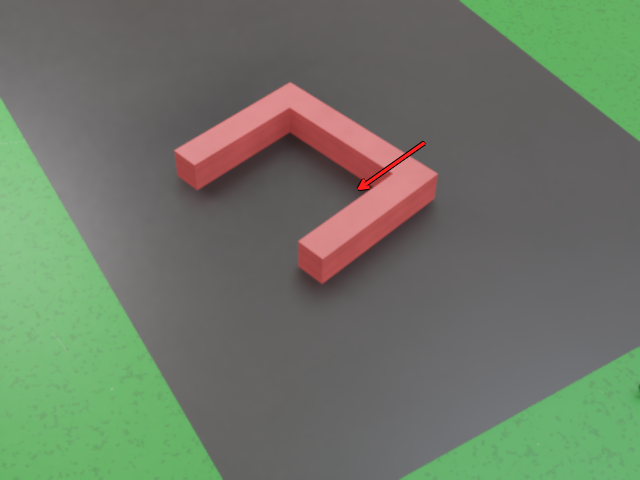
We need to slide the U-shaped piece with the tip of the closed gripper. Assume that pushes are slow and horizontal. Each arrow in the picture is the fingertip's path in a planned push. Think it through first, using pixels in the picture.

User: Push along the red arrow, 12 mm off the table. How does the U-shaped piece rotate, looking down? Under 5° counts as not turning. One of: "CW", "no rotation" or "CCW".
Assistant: Center of mass: (318, 165)
Path: (423, 143) to (359, 188)
Looking along the push, its line passes 38 mm left of the center of mass.
Pushing on the left turns it clockwise.
Answer: CW
